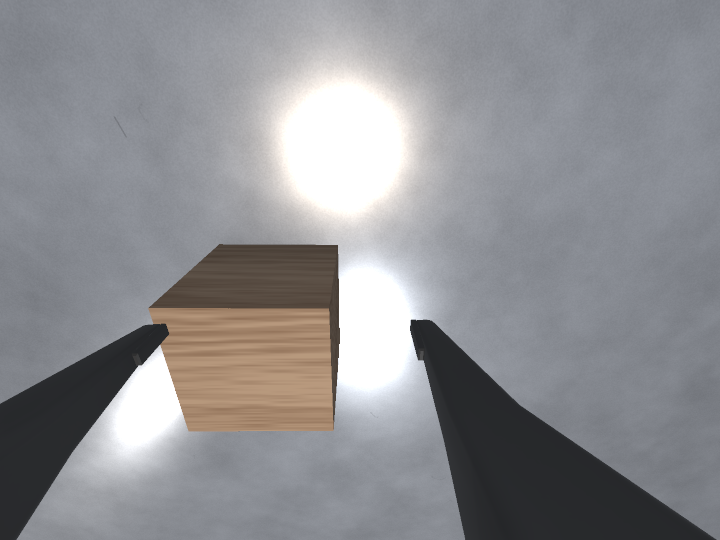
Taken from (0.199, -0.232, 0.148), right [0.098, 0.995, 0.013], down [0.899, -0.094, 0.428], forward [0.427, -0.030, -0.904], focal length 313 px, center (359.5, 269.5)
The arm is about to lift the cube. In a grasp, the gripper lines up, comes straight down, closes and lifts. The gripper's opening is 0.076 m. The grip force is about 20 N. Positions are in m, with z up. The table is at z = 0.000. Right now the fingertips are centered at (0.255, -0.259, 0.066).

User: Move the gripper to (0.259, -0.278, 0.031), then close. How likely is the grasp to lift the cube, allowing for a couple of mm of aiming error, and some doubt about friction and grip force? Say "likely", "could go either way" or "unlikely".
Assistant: likely
